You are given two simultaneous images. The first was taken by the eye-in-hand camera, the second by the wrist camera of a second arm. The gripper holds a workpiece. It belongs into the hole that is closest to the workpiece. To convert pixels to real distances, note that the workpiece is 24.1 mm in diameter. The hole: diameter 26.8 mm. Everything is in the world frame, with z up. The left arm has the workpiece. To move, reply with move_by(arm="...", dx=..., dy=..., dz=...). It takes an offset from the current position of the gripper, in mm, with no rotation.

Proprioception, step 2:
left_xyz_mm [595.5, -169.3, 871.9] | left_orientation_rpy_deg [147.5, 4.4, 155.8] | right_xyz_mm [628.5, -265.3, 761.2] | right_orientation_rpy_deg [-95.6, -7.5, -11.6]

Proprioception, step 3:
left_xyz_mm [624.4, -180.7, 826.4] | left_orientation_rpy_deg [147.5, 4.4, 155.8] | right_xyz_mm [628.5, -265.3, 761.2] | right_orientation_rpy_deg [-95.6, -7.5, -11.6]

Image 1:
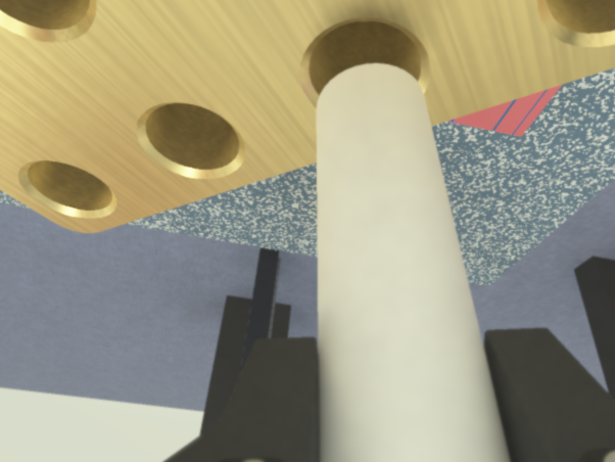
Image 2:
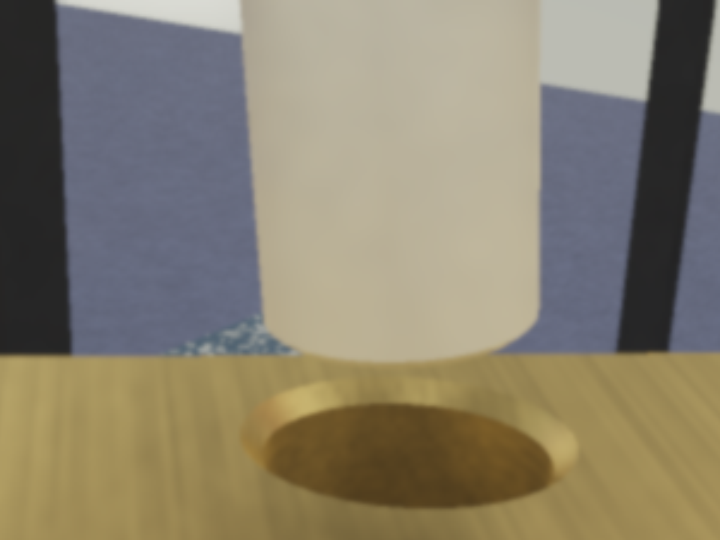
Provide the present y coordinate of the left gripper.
-180.7
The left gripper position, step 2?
[595.5, -169.3, 871.9]
